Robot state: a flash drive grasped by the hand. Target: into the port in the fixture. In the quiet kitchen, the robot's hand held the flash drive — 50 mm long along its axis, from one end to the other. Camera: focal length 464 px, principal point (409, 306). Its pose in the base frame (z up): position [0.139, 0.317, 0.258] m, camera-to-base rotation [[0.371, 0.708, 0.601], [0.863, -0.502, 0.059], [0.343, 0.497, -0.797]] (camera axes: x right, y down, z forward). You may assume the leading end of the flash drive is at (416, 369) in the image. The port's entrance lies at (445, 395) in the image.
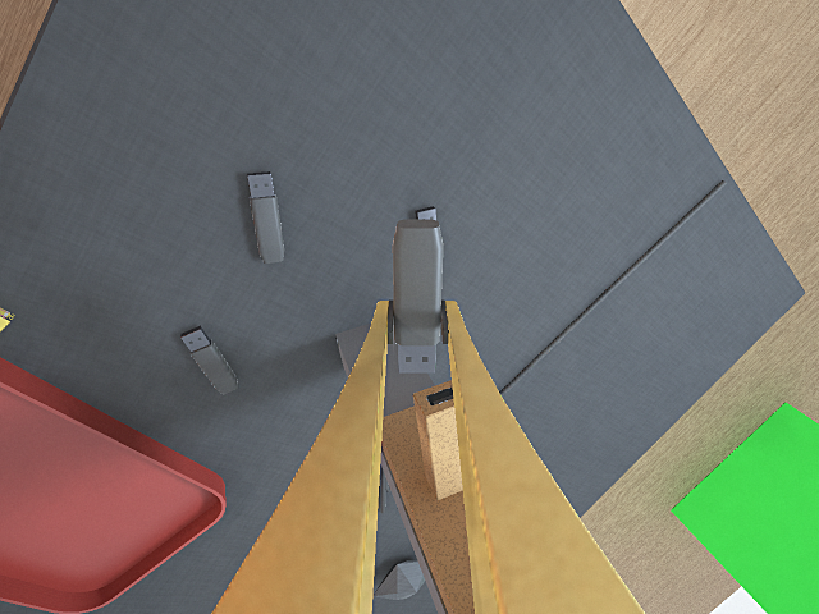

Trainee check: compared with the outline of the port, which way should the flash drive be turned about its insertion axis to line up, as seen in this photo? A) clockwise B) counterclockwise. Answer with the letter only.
B
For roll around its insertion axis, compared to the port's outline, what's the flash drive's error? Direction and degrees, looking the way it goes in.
Clockwise 20.0°
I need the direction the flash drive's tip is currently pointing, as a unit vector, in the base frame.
[0.92, -0.40, 0.02]
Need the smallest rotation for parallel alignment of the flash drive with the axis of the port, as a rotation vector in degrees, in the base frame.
[0, 1, 7]
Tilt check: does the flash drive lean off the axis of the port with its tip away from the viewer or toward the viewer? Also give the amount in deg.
3.3 degrees toward
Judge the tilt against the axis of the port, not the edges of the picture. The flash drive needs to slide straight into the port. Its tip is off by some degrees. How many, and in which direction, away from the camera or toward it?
3.3 degrees, toward the camera.
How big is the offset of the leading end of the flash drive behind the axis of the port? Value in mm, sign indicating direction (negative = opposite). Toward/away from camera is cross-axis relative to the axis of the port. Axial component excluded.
-3.9
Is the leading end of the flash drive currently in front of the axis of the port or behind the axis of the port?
in front
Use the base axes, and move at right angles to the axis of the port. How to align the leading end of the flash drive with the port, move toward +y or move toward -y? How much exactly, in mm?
8.9 mm +y
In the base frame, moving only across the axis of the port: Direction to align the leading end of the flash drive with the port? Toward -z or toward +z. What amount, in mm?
1.2 mm -z
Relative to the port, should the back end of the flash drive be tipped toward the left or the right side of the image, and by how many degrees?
Toward the left side, 6.8 degrees
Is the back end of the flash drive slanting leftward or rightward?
It slants rightward.
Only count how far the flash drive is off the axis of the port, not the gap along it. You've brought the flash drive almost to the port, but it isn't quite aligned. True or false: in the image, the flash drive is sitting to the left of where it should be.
True
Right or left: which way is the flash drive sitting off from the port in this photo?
left
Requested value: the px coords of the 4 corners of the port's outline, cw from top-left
(426, 396), (458, 385), (464, 394), (431, 406)
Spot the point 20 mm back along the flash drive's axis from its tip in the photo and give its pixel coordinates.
(417, 317)
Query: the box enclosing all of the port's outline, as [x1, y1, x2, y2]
[426, 385, 464, 406]
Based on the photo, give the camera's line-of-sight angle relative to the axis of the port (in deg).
44.7
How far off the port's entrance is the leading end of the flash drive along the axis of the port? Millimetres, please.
17.4 mm
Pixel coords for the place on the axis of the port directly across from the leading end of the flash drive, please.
(441, 358)
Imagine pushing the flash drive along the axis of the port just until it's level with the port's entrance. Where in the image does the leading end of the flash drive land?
(422, 406)
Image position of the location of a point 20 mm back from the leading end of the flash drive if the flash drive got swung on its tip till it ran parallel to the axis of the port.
(409, 319)
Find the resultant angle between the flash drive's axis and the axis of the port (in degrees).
7.5
